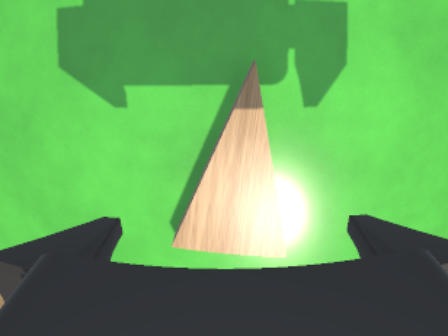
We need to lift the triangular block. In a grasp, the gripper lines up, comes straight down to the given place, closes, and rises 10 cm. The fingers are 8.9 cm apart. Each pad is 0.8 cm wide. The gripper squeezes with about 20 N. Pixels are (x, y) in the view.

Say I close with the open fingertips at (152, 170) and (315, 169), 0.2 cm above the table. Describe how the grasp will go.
It's held firmly, and lifts cleanly.
